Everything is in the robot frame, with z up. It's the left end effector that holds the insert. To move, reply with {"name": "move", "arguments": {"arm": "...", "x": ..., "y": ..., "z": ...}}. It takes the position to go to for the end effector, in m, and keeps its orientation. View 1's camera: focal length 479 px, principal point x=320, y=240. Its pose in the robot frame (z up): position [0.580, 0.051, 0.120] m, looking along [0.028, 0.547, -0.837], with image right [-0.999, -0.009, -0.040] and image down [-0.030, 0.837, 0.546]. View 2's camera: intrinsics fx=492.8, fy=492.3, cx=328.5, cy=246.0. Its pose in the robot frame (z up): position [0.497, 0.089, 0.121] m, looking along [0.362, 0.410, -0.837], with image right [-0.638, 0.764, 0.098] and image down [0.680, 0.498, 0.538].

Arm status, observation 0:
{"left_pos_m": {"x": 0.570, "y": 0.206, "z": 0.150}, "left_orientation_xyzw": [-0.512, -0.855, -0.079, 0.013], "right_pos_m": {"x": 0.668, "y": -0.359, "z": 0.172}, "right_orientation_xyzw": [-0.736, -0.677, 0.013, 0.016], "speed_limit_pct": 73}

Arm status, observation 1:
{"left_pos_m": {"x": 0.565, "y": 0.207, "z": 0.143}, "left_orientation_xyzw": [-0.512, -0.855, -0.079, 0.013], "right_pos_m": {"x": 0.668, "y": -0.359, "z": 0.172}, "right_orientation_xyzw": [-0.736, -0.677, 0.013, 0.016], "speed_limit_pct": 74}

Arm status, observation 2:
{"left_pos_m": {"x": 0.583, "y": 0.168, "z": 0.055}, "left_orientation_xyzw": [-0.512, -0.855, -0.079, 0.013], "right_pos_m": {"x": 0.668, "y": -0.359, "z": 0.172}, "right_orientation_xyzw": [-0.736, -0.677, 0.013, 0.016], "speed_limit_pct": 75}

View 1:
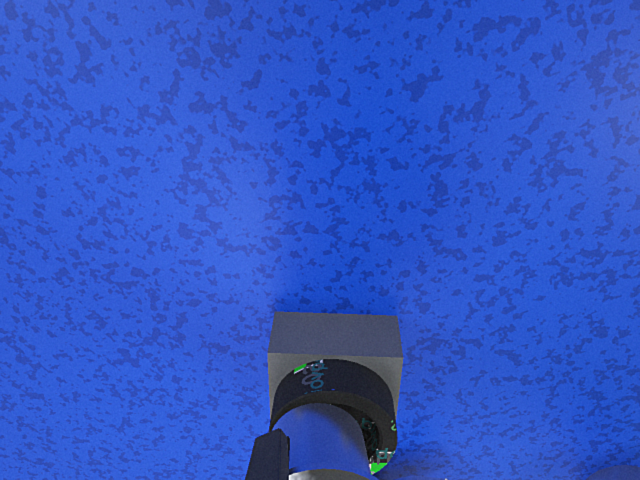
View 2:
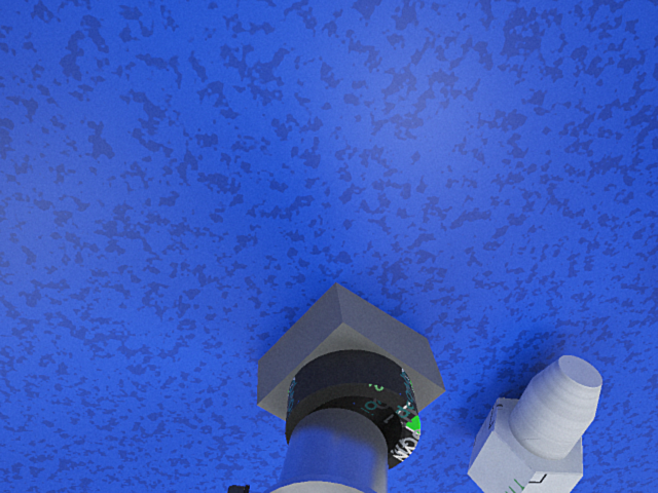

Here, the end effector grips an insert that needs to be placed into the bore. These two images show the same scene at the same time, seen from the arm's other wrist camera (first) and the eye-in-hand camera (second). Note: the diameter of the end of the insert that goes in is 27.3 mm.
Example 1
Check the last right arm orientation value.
[-0.736, -0.677, 0.013, 0.016]

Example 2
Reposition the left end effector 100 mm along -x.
{"name": "move", "arguments": {"arm": "left", "x": 0.483, "y": 0.168, "z": 0.055}}

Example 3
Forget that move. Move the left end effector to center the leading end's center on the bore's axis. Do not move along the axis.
{"name": "move", "arguments": {"arm": "left", "x": 0.578, "y": 0.170, "z": 0.055}}

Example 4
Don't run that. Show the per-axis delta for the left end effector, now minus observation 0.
{"x": 0.013, "y": -0.038, "z": -0.095}
